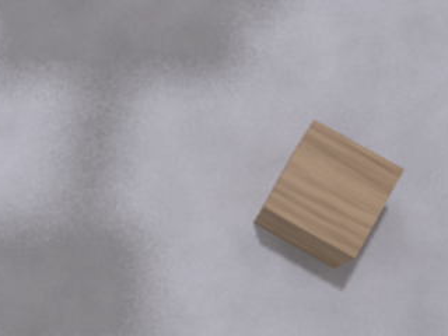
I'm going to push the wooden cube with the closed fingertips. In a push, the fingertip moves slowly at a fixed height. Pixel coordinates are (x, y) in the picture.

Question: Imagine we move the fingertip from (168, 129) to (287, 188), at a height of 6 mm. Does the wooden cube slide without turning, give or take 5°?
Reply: Yes
